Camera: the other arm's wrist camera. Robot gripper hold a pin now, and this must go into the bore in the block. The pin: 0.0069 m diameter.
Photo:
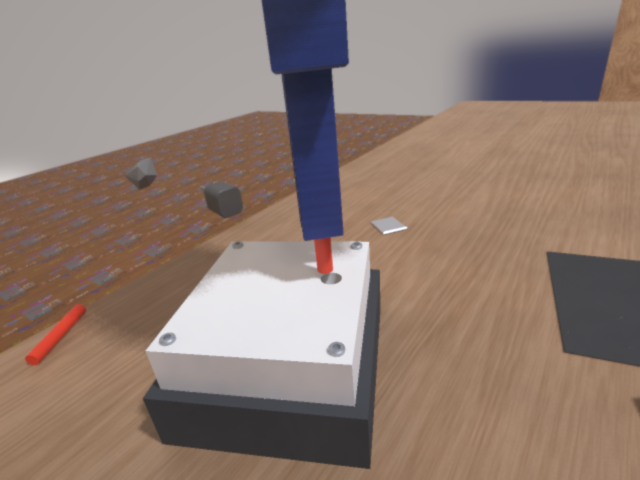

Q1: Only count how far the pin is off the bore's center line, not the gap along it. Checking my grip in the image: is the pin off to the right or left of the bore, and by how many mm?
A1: Left, 2.1 mm
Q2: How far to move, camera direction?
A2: 2.7 mm toward the camera.
